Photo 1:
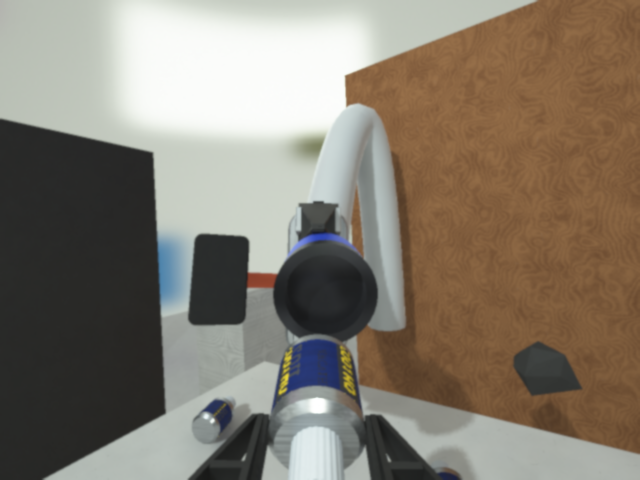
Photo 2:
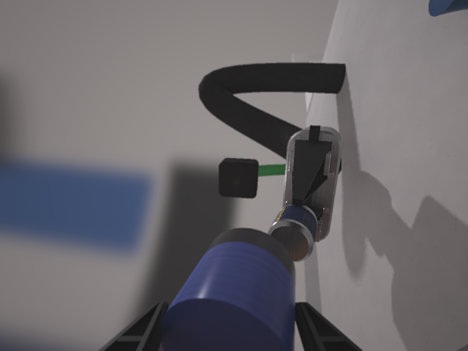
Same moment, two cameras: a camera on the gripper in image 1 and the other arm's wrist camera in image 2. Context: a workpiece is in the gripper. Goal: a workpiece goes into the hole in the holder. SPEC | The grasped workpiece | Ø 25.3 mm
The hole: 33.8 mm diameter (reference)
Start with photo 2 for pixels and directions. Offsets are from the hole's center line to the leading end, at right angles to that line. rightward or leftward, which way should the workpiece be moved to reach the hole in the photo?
leftward
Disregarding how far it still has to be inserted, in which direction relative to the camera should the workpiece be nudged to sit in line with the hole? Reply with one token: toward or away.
away
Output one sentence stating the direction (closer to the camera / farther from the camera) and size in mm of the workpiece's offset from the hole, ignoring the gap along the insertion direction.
The workpiece is 4.9 mm closer to the camera.
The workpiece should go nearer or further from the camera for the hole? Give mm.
Further, 4.9 mm.
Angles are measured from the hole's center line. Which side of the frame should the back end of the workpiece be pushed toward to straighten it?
Left
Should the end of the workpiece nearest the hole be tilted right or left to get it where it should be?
right
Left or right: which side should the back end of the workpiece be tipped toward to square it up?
Left
